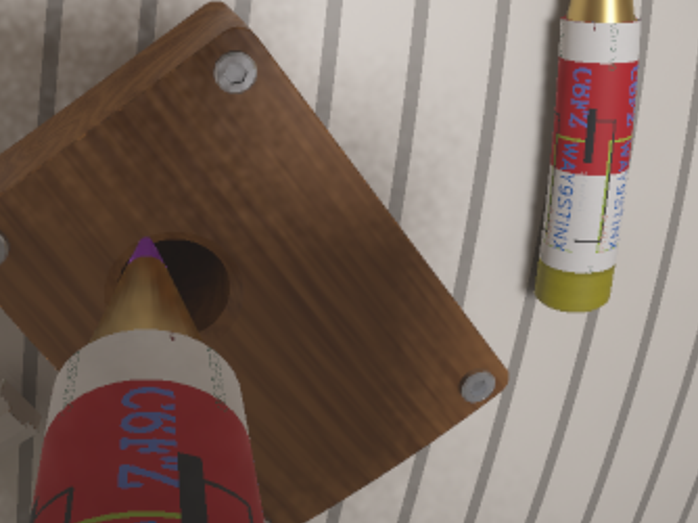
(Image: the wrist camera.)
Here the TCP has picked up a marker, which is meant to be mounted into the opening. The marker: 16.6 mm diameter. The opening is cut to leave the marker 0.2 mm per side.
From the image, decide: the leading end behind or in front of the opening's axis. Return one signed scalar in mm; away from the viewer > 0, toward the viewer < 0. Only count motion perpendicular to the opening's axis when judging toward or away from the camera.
-15.5
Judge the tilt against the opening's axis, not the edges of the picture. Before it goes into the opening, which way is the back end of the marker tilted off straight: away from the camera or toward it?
The back end is tilted 4° away from the camera.
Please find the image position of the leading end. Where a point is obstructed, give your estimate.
(146, 243)
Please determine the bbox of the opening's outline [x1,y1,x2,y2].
[116, 243, 231, 343]
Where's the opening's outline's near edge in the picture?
(172, 243)
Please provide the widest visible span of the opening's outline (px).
114
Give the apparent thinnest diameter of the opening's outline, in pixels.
99
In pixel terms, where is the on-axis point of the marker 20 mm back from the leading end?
(146, 323)
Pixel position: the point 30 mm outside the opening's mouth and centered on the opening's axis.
(181, 400)
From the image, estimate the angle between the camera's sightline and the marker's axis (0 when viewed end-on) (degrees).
25
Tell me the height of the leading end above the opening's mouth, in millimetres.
16.9
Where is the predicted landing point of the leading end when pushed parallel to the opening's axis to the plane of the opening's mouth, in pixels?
(146, 200)
